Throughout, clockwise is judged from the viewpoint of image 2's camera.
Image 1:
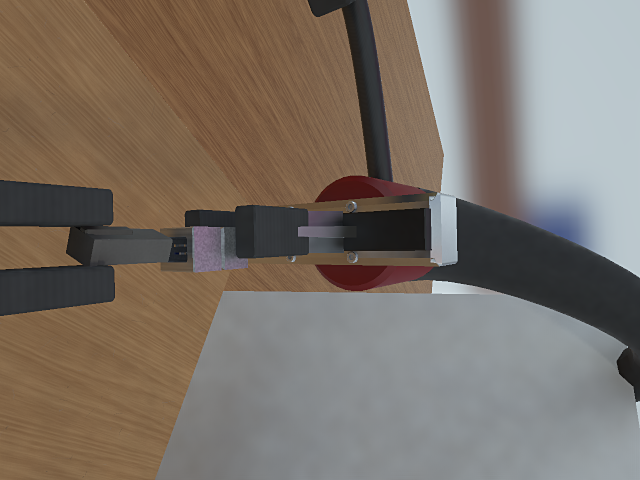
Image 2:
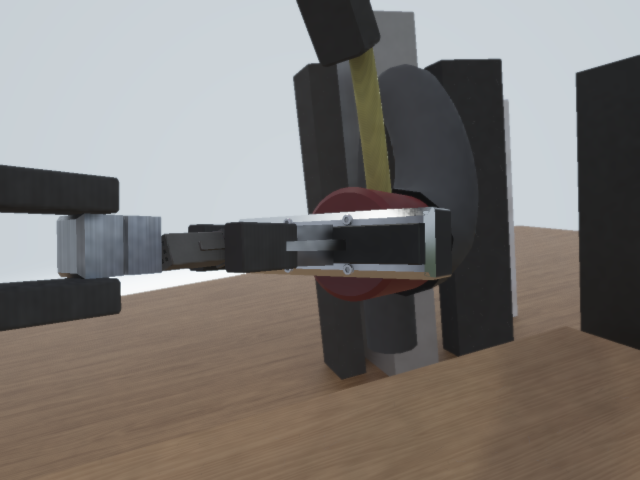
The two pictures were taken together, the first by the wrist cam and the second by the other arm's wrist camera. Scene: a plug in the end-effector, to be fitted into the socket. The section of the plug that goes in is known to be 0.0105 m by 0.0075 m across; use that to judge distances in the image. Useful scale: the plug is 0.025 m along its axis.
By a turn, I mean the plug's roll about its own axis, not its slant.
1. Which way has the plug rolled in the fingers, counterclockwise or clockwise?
Counterclockwise
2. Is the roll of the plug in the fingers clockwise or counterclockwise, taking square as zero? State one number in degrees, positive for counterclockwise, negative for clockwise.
20
